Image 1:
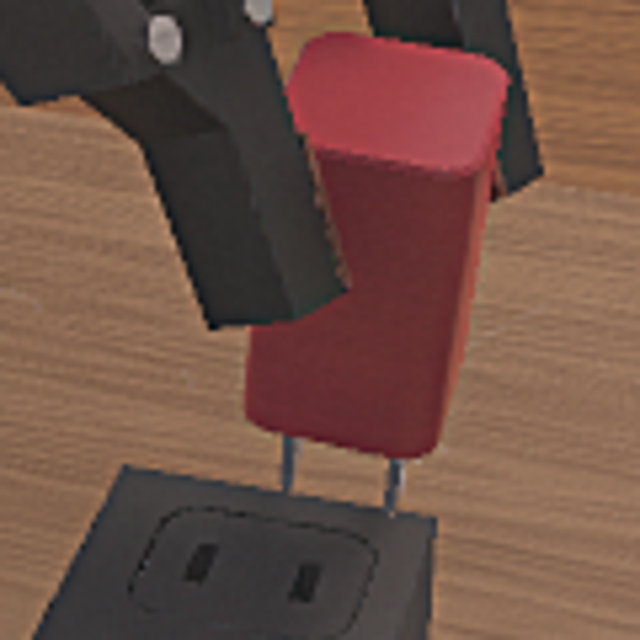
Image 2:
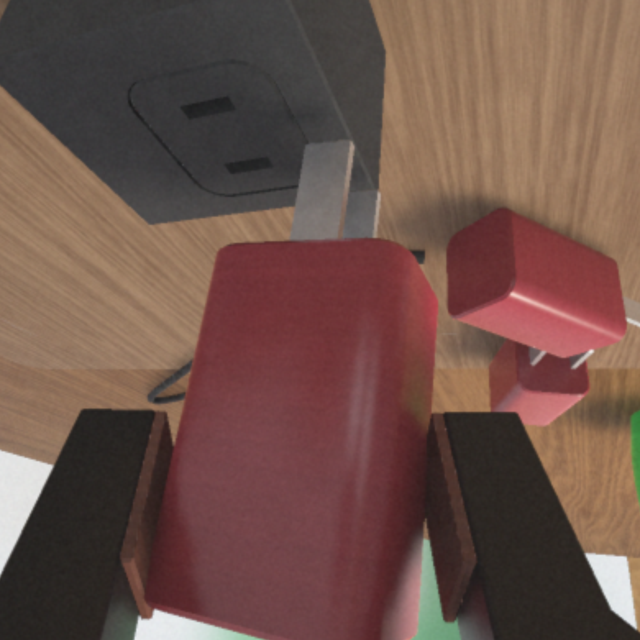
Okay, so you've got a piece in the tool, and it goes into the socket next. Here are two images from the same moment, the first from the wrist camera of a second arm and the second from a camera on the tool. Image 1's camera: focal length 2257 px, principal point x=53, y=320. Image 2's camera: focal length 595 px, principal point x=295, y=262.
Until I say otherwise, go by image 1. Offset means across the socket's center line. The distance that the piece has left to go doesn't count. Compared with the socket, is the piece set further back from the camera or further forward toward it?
Further back

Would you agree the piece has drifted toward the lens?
No

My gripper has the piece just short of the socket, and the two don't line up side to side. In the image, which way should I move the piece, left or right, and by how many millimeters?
Left, 10.2 mm

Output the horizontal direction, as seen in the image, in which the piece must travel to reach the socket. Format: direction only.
left

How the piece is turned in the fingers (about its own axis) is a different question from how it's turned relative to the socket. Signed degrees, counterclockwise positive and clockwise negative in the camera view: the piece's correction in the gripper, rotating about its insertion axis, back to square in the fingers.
-23°

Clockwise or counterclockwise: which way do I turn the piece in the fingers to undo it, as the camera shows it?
clockwise

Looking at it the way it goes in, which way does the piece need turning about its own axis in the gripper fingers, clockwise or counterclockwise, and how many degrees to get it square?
23° clockwise

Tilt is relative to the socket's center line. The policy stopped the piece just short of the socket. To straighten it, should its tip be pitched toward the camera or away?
Its tip should be pitched toward the camera.

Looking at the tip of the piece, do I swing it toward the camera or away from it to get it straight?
Toward

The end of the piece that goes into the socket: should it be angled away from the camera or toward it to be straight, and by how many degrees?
Toward the camera, 5°

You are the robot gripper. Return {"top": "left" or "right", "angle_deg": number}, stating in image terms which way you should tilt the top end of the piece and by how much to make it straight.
{"top": "left", "angle_deg": 4}
